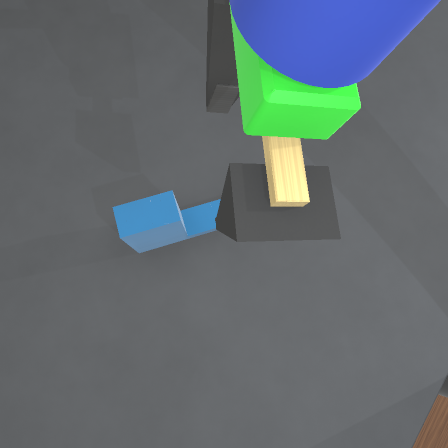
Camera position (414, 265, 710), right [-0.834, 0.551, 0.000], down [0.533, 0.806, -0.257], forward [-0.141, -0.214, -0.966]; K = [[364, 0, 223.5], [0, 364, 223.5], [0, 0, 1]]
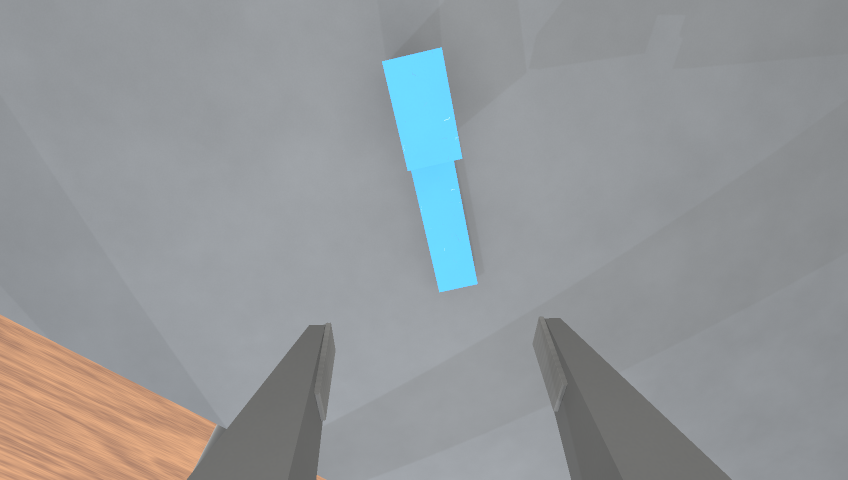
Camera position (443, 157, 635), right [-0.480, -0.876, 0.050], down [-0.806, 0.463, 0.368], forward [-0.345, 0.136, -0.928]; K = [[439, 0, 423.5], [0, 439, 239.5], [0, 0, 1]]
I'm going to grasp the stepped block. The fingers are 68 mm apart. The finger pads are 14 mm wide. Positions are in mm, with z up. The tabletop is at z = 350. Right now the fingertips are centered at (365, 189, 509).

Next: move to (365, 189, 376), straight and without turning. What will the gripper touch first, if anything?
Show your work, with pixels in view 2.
Path of the gripper's tip: (435, 333) to (419, 211)
Height above the table: 159 mm to 26 mm
Nothing is in the way.
Answer: Nothing

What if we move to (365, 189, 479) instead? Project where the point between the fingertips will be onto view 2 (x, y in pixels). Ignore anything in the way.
(429, 290)

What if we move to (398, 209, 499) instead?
(334, 269)

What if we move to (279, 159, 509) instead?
(602, 460)

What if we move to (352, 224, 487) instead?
(367, 362)

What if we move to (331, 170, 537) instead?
(549, 442)

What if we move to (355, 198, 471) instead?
(419, 309)

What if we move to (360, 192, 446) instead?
(424, 268)

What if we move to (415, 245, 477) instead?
(237, 254)
